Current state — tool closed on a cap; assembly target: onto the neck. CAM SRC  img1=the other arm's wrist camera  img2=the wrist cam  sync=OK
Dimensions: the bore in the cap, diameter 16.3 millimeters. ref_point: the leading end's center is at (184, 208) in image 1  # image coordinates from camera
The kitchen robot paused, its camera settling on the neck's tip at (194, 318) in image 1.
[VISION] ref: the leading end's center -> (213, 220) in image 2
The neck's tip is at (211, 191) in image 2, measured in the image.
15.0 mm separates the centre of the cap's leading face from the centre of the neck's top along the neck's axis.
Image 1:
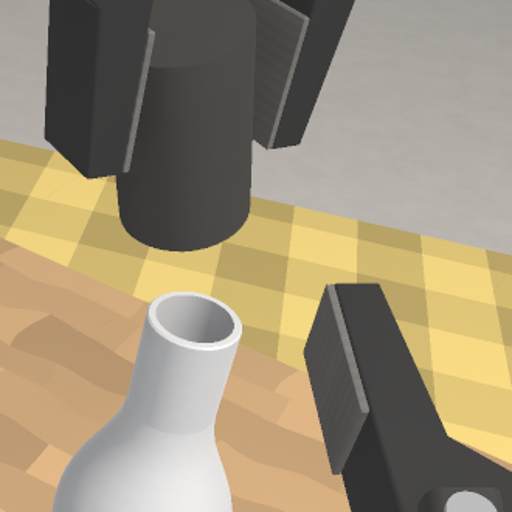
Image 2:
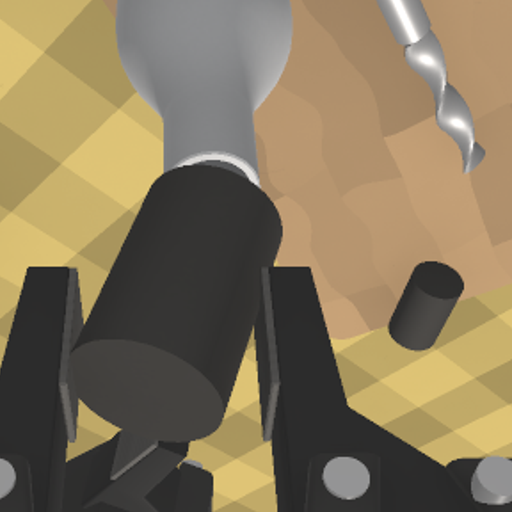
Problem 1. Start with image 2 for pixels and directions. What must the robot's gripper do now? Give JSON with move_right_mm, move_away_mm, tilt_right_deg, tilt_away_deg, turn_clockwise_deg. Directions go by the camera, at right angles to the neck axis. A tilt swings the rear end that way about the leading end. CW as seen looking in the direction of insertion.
{"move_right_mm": -0.1, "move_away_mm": 7.8, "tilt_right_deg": 18, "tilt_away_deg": -1, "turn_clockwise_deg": 0}
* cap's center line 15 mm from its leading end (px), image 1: (181, 124)
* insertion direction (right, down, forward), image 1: [-0.11, 0.76, 0.65]
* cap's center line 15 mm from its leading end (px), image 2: (181, 300)
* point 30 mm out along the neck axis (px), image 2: (218, 342)
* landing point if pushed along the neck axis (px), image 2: (210, 150)
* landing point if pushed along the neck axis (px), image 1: (164, 290)
